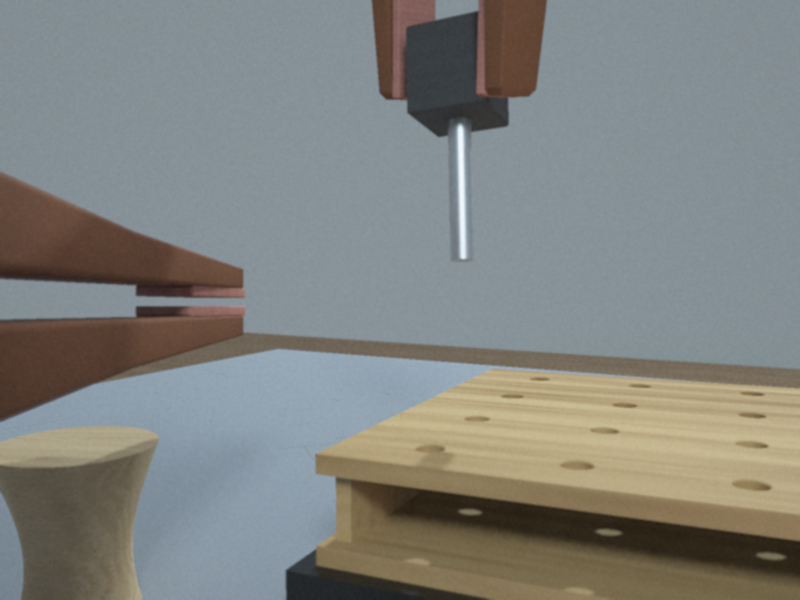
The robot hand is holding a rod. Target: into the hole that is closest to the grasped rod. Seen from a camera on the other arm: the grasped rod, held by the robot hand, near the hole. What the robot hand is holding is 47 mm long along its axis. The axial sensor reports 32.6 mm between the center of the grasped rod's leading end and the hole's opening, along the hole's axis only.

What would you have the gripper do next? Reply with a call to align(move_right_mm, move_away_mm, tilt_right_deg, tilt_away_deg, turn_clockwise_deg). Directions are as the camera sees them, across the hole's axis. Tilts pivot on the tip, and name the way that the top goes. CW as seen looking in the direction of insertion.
align(3.0, 3.9, 1, -10, 0)
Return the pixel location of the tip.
(462, 260)
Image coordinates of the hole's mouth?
(476, 418)
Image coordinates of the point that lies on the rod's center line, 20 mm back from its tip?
(460, 161)
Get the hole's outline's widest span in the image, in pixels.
25
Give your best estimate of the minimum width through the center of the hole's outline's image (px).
6
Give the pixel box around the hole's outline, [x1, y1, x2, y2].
[464, 415, 489, 421]
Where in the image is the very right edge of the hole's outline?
(489, 418)
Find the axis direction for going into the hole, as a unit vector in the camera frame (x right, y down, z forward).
[0.00, 1.00, 0.08]
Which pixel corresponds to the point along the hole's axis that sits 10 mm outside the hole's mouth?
(477, 370)
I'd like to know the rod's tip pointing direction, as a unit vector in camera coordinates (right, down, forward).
[0.01, 0.99, -0.10]
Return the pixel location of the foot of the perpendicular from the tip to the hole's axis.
(477, 259)
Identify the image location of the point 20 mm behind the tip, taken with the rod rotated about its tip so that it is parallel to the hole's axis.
(462, 158)
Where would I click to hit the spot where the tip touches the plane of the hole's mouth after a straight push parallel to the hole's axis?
(461, 422)
